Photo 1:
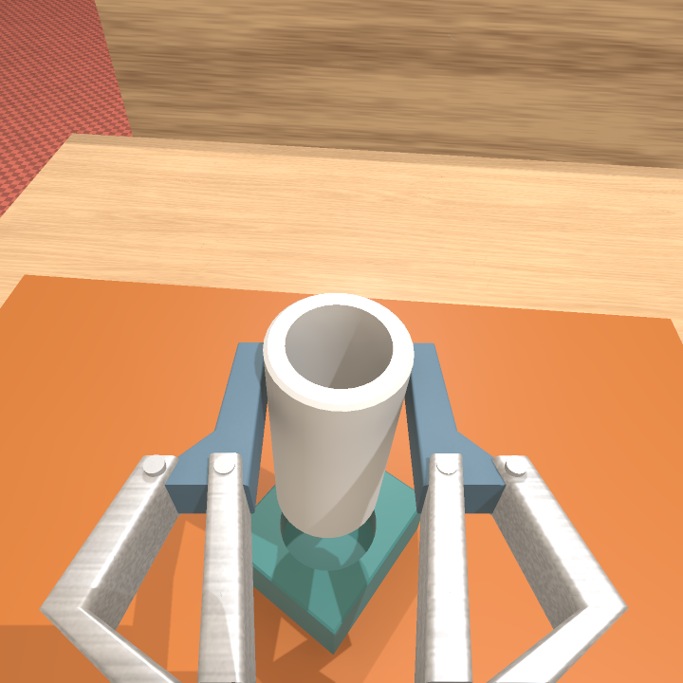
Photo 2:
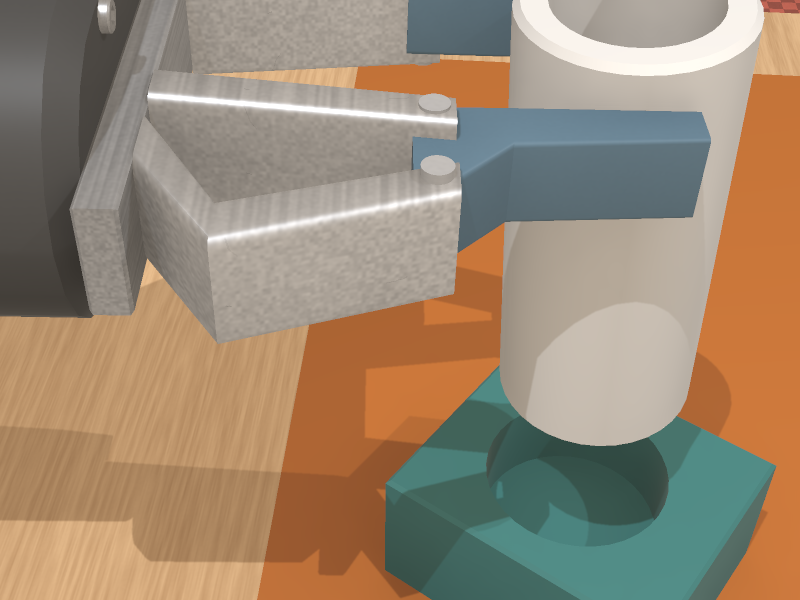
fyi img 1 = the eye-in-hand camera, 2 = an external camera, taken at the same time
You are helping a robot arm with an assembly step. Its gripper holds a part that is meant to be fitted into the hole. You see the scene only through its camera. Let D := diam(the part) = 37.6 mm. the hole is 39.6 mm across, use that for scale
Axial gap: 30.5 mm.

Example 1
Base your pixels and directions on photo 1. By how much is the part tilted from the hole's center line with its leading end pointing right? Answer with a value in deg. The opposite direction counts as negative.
-1.8

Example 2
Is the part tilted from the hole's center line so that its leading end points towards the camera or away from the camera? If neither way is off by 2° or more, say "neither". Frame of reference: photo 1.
away
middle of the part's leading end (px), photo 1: (327, 486)
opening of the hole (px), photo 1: (328, 521)
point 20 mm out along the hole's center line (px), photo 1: (328, 499)
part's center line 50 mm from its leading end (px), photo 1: (333, 415)
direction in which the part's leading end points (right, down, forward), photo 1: [-0.06, 0.63, 0.77]
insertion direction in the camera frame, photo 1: [-0.02, 0.67, 0.75]
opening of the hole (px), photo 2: (576, 471)
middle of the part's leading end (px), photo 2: (593, 372)
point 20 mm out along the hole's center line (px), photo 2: (587, 409)
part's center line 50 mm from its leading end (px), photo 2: (616, 175)
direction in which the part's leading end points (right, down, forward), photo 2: [0.04, 0.71, 0.70]
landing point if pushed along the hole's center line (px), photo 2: (576, 470)
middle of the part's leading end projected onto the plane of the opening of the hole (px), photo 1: (327, 521)

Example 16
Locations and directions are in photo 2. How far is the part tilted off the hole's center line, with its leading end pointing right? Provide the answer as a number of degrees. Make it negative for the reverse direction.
2.1

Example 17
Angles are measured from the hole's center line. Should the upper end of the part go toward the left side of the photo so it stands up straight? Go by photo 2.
No
